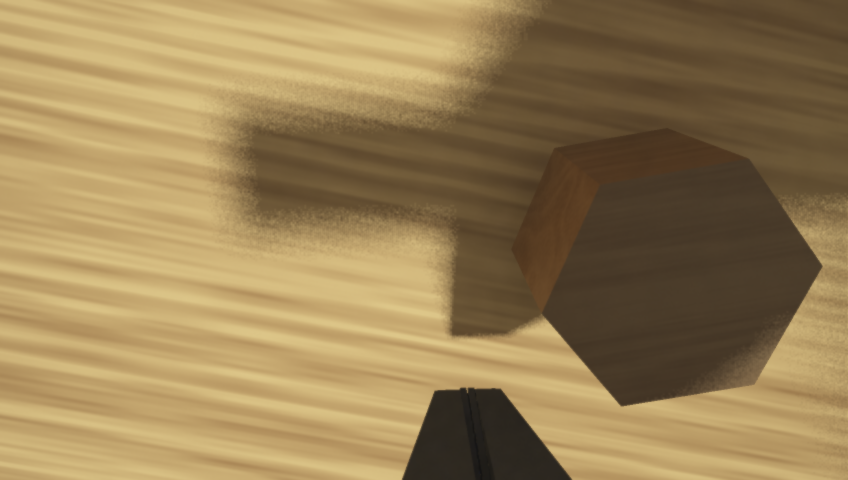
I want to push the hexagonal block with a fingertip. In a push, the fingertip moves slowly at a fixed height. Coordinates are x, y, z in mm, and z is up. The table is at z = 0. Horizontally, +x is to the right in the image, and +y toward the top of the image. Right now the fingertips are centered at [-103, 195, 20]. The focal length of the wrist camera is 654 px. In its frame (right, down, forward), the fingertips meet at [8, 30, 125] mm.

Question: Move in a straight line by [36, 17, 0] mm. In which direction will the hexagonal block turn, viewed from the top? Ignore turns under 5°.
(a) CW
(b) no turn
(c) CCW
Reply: c

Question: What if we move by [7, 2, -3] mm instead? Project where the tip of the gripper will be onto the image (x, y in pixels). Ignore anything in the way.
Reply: [503, 380]

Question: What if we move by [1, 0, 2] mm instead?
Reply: [475, 405]

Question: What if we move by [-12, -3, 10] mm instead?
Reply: [402, 440]

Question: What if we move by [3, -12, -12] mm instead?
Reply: [473, 416]
